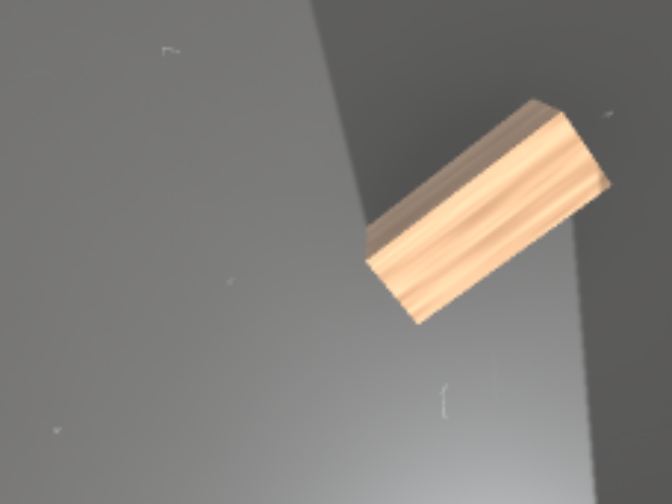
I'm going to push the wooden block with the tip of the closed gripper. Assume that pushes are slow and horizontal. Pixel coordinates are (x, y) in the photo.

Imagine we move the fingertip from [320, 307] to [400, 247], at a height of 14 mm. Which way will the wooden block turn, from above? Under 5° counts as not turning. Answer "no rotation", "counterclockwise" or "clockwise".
no rotation
